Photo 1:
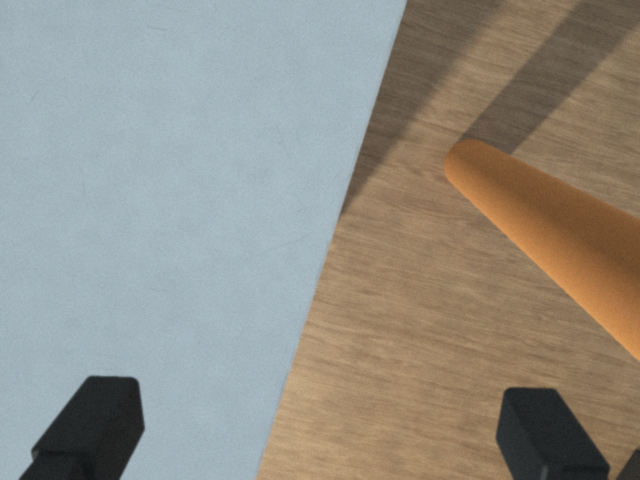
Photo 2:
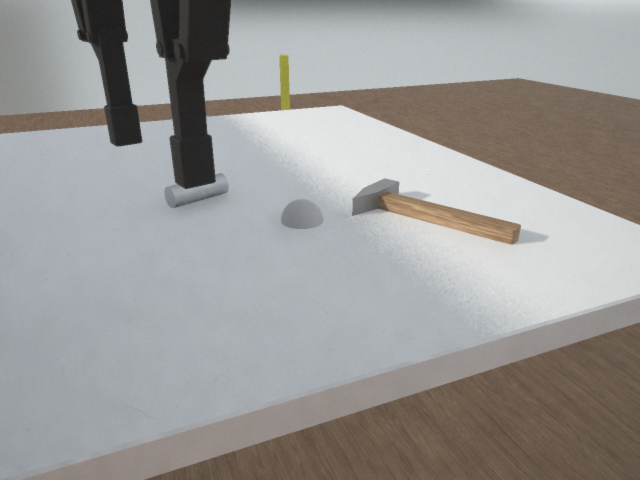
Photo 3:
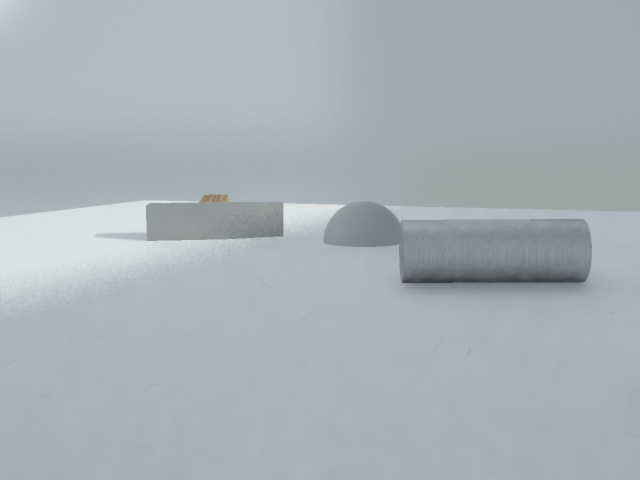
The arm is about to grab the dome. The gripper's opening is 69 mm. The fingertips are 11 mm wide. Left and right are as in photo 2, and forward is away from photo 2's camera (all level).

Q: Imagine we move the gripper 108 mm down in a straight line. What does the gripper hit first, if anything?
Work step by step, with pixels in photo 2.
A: Path of the gripper's tip: (156, 160) to (184, 355)
Height above the table: 150 mm to 42 mm
Nothing is in the way.
Answer: Nothing
